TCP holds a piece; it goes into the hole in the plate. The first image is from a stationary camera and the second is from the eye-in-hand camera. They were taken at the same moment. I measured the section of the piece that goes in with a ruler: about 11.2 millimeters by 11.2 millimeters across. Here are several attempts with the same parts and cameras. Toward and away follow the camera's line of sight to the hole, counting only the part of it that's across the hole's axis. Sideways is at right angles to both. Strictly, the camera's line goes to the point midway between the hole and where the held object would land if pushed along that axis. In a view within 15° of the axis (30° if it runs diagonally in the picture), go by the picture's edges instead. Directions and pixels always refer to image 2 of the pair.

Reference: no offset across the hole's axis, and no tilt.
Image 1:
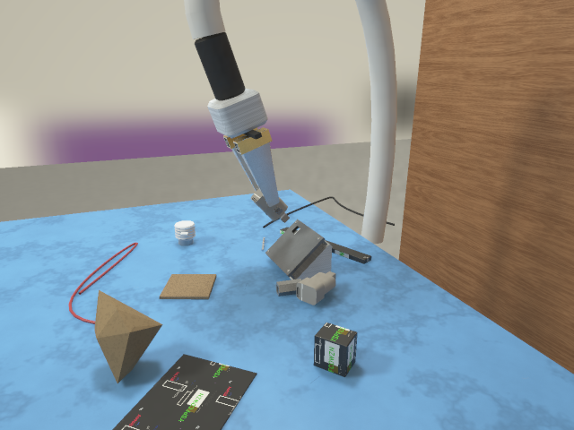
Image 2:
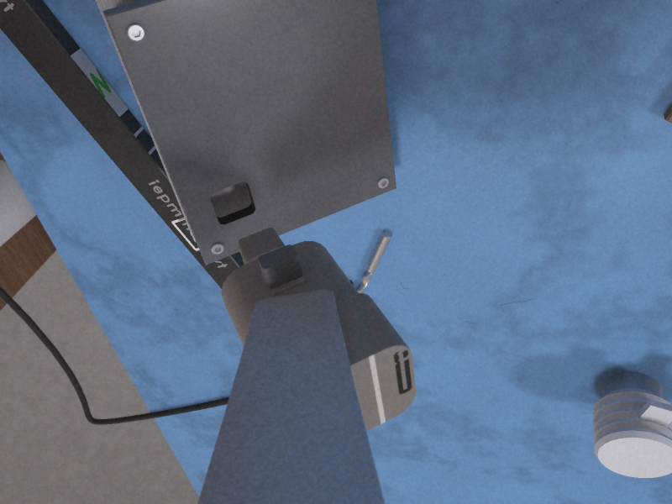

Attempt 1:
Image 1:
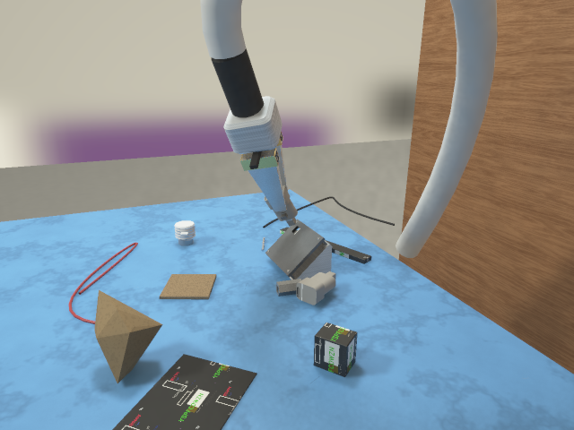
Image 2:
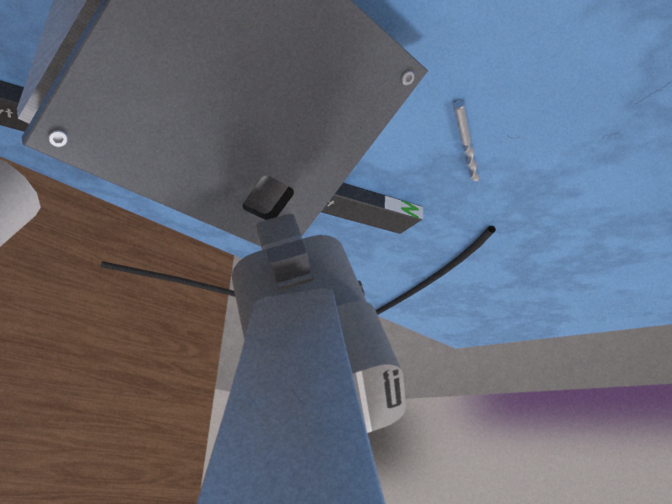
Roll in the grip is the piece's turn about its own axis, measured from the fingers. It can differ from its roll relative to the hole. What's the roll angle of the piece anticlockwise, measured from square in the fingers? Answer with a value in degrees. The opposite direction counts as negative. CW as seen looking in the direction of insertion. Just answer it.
-0.4
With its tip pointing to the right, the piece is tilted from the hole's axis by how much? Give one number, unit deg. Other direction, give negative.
10.4
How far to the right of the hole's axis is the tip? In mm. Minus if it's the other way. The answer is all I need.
-3.1
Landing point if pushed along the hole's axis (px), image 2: [263, 209]

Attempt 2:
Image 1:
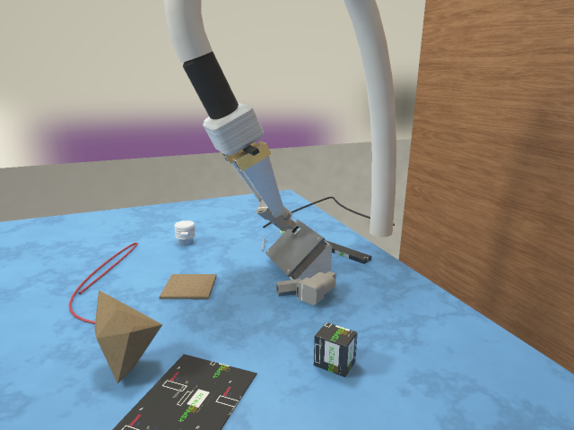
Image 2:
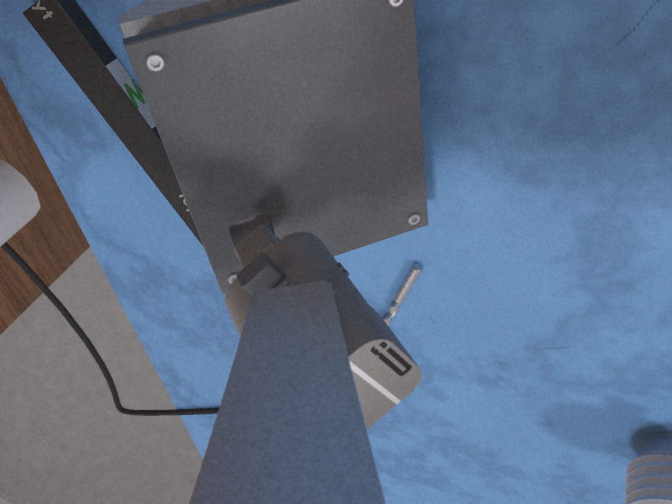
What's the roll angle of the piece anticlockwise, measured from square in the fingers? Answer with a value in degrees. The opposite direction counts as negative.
24.8
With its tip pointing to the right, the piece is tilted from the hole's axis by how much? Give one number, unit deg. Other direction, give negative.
-6.4
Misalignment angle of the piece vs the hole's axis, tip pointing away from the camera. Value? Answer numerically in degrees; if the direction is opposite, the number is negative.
0.0
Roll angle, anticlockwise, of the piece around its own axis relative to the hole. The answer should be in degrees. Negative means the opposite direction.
24.8
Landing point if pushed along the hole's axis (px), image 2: [250, 223]
